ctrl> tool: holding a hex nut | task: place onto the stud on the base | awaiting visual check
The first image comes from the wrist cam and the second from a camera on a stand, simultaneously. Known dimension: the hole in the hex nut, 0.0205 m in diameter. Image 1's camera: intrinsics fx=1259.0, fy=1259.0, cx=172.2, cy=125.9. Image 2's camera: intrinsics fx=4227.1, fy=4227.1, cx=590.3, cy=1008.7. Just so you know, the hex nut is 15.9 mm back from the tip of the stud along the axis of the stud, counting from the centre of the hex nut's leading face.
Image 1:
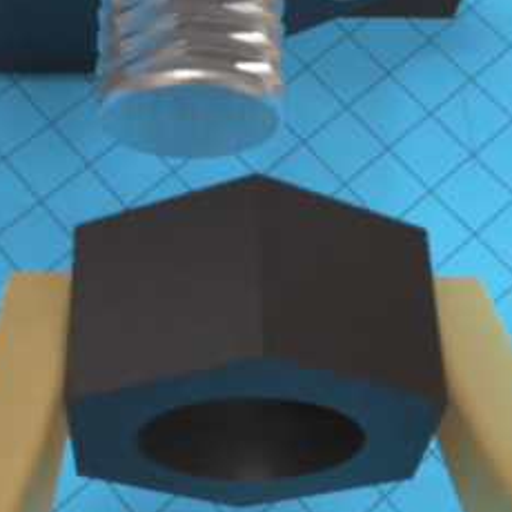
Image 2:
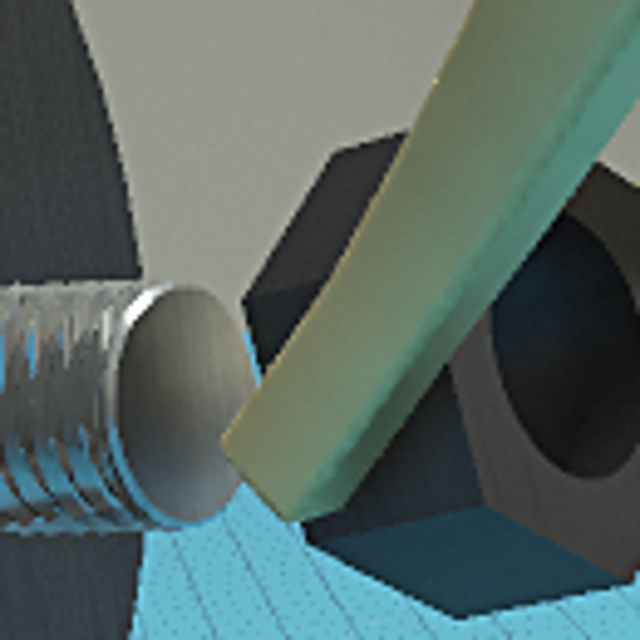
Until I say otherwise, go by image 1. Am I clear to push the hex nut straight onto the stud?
No. Tilt the hex nut's back end 10° farther from the camera, pivoting on its leading end. Shift the hex nut 5.4 mm left. Then guide it straight on.
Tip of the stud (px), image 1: (190, 123)
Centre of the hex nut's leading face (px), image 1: (245, 272)
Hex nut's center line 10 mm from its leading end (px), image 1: (247, 369)
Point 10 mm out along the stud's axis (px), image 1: (190, 215)
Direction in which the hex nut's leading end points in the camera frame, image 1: [0.01, -0.82, 0.57]
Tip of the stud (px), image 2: (187, 405)
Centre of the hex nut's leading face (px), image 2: (392, 389)
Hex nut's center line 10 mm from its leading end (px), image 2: (496, 363)
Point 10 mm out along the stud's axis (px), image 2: (290, 402)
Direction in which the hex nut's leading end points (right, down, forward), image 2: [-0.81, 0.11, 0.57]
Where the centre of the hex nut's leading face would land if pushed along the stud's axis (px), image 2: (229, 394)
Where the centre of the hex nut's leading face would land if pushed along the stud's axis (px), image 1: (243, 124)
